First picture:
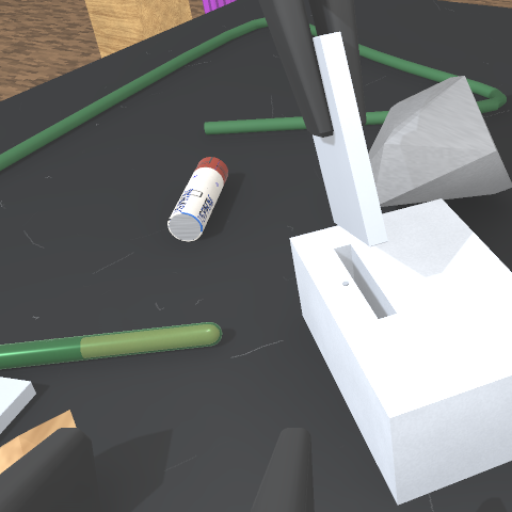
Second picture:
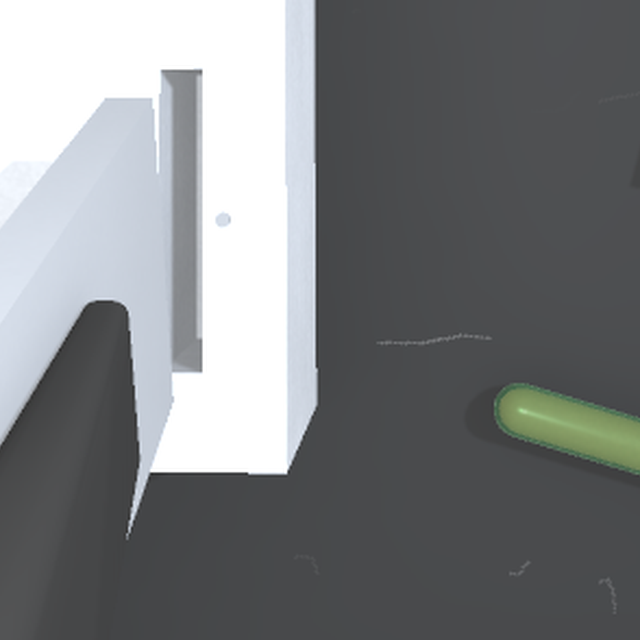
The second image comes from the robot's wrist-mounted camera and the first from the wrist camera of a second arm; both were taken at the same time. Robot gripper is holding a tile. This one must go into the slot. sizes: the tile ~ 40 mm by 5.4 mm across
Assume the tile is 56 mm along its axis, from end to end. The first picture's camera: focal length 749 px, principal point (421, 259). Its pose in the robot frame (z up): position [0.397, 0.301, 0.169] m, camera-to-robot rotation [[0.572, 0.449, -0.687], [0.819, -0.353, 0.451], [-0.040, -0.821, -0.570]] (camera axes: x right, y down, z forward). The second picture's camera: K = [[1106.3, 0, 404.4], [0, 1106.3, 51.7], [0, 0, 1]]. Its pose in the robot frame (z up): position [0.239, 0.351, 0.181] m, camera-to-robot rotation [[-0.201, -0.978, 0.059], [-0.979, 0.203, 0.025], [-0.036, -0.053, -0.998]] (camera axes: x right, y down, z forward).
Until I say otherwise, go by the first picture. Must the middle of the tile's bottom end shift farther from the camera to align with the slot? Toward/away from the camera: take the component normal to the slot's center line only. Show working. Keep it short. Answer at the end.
The first picture: leading end at (359, 231), slot at (363, 279)
The second picture: leading end at (141, 255), slot at (180, 220)
Let g be the gap along the axis, d the offset away from the first picture's camera, and s the offset to the right in the first picture
s ≈ 0.2 mm
In the first picture it looks 14.2 mm out along the axis: 0.81 g + 0.59 d = 14.2
In the second picture it looks 2.1 mm across the axis (down is positive): 0.78 d - 0.62 s = 2.1
Solving: g = 15.5 mm, d = 2.9 mm
So: No

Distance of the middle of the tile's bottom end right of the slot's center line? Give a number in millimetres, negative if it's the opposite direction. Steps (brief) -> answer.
Leading end at (359, 231), slot at (363, 279)
Gap along the axis ≈ 15.5 mm
Pushed straight in, it lands at (363, 273)
Its miss has a component of 0.6 px right
Scale that way ≈ 3.25 px/mm
Offset = 0.6 / 3.25 = 0.2 mm
So: 0.2

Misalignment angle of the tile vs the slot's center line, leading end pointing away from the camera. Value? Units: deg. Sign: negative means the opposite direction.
-18

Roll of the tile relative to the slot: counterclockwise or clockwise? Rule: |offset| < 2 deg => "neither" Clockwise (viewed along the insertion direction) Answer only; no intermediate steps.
neither

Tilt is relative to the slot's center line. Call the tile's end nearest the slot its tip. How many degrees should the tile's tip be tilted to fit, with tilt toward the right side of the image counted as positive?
-7°

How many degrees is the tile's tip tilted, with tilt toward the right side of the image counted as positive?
7°
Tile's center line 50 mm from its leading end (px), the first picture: (318, 61)
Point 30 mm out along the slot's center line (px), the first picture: (354, 193)
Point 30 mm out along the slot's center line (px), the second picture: (113, 247)
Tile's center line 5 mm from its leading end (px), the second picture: (131, 275)
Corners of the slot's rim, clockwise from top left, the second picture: (159, 69), (202, 68), (202, 373), (158, 373)
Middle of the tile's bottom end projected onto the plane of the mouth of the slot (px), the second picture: (173, 240)

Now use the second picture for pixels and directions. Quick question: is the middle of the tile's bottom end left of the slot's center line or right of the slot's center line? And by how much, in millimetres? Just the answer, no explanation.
Left, 1.0 mm
